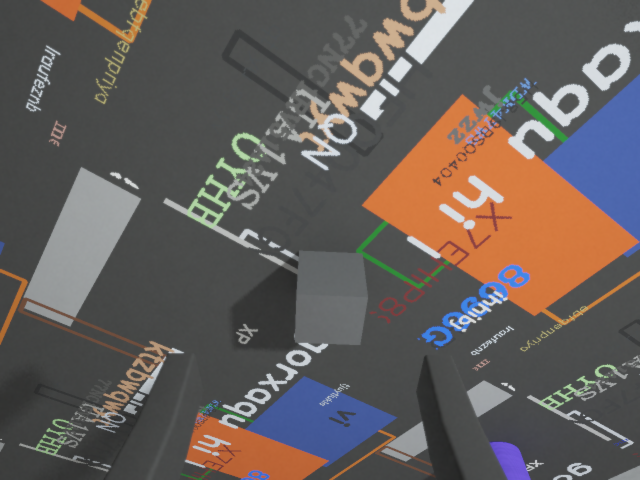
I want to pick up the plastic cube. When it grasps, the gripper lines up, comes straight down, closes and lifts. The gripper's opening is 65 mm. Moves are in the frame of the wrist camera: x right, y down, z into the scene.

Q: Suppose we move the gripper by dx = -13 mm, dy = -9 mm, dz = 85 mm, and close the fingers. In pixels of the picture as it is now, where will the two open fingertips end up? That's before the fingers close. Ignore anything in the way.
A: (220, 301) and (353, 302)

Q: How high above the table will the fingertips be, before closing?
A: 20 mm

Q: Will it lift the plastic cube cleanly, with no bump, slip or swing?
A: No
